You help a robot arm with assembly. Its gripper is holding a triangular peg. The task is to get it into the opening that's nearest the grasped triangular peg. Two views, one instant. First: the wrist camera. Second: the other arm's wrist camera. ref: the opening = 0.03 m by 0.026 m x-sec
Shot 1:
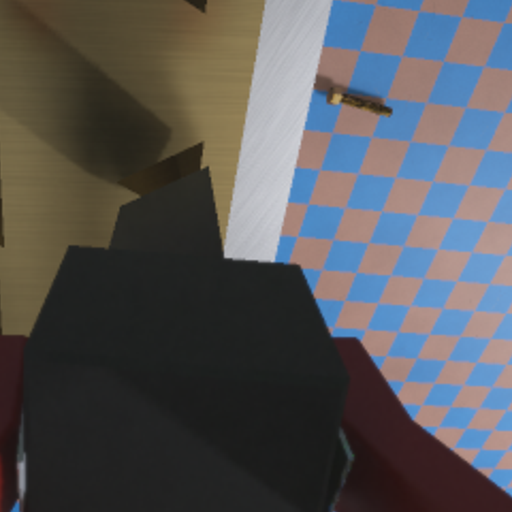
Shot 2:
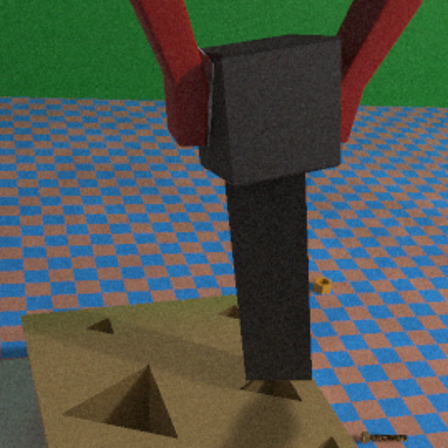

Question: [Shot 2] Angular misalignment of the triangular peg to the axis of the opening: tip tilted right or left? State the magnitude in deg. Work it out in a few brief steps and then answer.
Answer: Tip at (281, 372)
50 mm back along its center line: (273, 260)
If it were straight, that would be at (301, 268)
The difference has a component of 28.7 px left
At about 2.54 px/mm, that's 28.7 / 2.54 = 11.3 mm
Its tail end leans asin(11.3 / 50) = 13° that way, so its tip points right
Answer: Right, 13 degrees
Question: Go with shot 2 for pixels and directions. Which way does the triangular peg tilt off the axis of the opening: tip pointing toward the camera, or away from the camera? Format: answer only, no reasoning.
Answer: Toward
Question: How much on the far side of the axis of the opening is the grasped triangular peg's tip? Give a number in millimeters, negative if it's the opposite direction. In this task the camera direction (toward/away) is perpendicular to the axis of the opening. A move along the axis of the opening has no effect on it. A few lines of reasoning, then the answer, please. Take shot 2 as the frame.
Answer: Shot 2: tip at (281, 372), opening at (273, 384)
Shot 1: tip at (175, 209), opening at (171, 183)
Let g be the gap along the axis, d the offset away from shot 2's camera, and s the offset to the right in shot 2
s ≈ 2.5 mm
In shot 2 it looks 5.6 mm out along the axis: 0.79 g + 0.61 d = 5.6
In shot 1 it looks 8.0 mm out along the axis: 0.5 g - 0.62 d + 0.61 s = 8.0
Solving: g = 9.3 mm, d = -2.9 mm
Answer: -2.9
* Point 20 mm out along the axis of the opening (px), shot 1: (178, 217)
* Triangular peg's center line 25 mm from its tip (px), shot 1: (175, 238)
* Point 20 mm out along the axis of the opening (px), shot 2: (280, 347)
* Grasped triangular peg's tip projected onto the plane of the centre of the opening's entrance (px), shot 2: (278, 389)
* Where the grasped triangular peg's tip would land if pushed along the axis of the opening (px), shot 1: (172, 194)
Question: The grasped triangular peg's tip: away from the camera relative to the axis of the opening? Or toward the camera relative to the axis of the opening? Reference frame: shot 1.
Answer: Away
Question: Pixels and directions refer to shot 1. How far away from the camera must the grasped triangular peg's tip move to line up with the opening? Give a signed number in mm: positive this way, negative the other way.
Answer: -3.9
